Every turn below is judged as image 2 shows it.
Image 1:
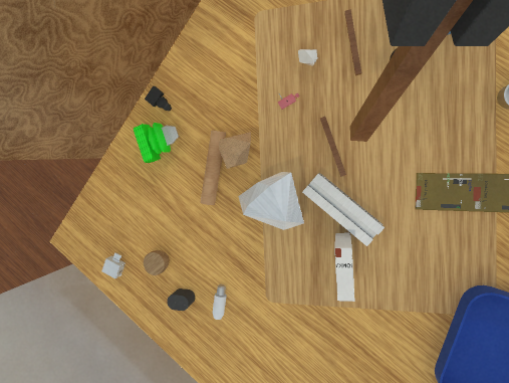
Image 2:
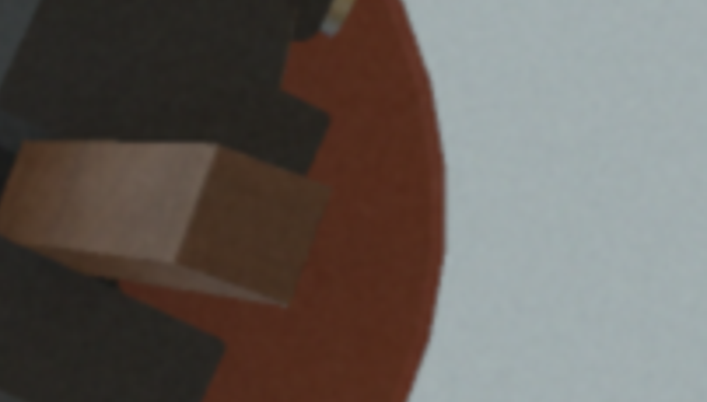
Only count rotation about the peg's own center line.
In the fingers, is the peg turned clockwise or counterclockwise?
Counterclockwise
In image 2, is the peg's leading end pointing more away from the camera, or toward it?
Toward
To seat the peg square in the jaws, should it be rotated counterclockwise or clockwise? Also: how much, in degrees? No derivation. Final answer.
Clockwise, 5 deg
